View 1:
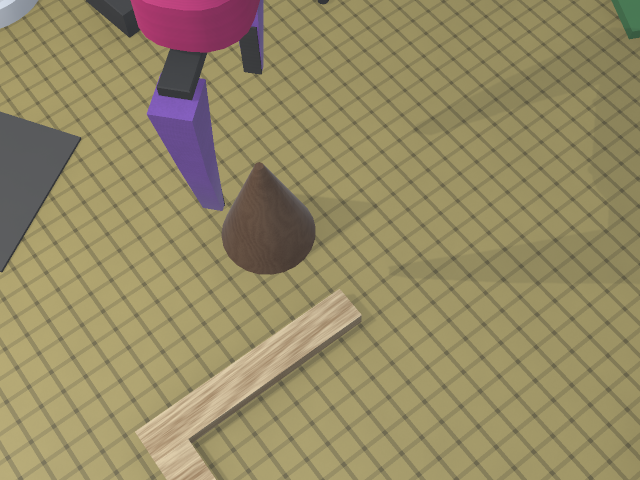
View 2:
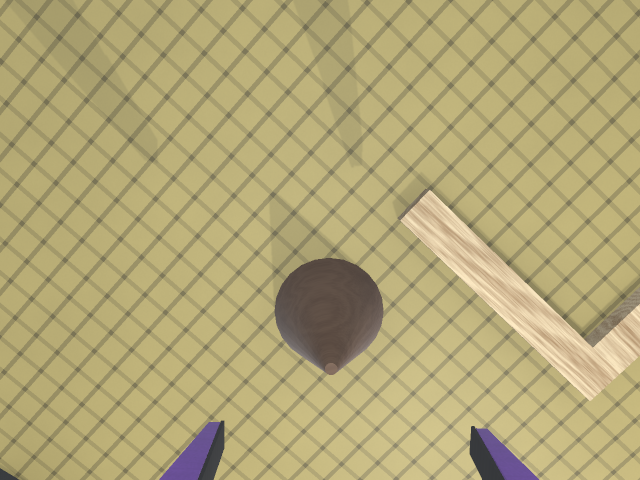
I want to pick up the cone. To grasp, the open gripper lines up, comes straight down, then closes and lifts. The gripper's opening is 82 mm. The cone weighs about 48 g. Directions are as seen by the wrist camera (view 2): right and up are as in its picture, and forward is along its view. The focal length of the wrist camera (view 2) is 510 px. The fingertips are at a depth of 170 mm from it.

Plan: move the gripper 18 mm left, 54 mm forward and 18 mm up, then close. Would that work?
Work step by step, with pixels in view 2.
Open fingertips: (205, 345) and (392, 349)
Their height above the table: 58 mm
Way in: clear.
The fingers overlap it by 21 mm from their tips.
Width at the pads: 19 mm
Once gripped, the pads press on it about 20° from head-on.
Weight: about 48 g
Center of mass: (329, 323), 1 mm horizontally from the middle of where it's gripped
The pads can hold that.
Answer: Yes.

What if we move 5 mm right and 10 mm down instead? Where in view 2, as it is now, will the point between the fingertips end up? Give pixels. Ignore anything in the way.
(363, 467)

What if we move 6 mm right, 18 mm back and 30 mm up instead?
(370, 360)

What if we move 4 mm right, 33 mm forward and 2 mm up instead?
(353, 400)

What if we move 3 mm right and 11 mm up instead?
(356, 404)

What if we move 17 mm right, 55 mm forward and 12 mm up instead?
(379, 361)

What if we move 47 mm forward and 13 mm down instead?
(341, 424)
